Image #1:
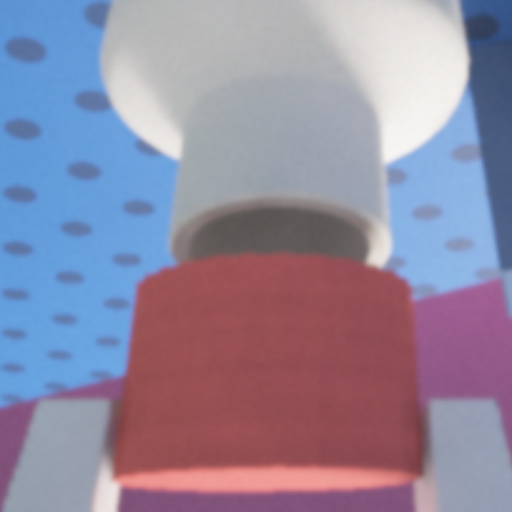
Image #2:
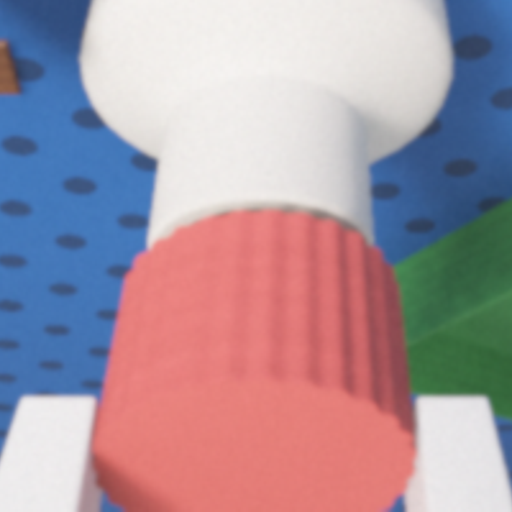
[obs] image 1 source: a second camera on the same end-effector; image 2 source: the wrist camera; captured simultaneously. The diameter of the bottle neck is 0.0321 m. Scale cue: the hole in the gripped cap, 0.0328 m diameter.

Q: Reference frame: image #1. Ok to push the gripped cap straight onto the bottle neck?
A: No. Tilt the gripped cap's tail end 10.4° towards the camera, pivoting on its leading end. Move the gripped cap 0.9 mm away from the camera. Then push it straight on.
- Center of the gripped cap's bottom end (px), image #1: [275, 292]
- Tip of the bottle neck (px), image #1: [279, 252]
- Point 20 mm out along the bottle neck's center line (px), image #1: [274, 408]
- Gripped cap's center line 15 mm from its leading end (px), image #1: [271, 419]
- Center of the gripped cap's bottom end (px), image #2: [262, 300]
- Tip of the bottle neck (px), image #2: [261, 254]
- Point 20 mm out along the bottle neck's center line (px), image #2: [255, 411]
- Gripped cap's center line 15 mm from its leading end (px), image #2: [258, 413]
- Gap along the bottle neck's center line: 6.0 mm
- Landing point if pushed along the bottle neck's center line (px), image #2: [264, 257]
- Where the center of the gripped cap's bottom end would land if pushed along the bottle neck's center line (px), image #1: [277, 249]

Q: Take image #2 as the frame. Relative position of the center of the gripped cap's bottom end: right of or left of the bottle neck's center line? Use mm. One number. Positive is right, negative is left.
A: 0.4
